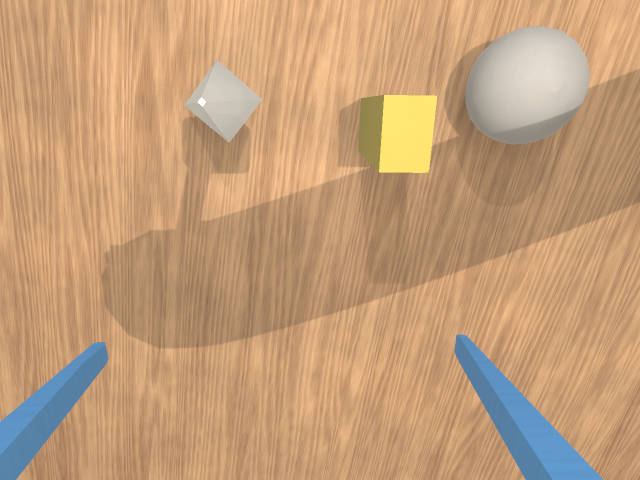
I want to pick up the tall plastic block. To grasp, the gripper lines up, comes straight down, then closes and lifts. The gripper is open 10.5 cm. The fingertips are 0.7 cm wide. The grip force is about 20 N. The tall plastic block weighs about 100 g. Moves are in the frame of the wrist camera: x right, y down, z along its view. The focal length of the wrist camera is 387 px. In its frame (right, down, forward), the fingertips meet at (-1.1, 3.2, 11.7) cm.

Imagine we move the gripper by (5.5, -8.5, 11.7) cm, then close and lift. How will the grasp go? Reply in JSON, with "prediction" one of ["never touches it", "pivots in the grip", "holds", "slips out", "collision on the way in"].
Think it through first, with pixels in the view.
Open fingertips: (304, 152) and (478, 150)
Their height above the table: 7.8 cm
Way in: clear.
The fingers overlap it by 2.3 cm from their tips.
Width at the pads: 2.7 cm
Once gripped, the pads press on it head-on.
Weight: about 100 g
Center of mass: (389, 129), 1.1 cm horizontally from the middle of where it's gripped
The pads can hold that.
Answer: {"prediction": "holds"}

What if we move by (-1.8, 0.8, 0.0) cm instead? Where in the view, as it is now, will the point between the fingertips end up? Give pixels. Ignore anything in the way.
(222, 371)

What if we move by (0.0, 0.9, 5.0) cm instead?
(293, 334)

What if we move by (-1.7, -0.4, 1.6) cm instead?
(236, 321)

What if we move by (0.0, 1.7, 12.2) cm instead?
(301, 319)

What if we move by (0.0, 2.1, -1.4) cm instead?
(277, 442)

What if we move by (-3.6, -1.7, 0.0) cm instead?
(162, 291)

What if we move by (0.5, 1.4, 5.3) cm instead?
(305, 344)

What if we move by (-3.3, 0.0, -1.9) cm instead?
(142, 366)
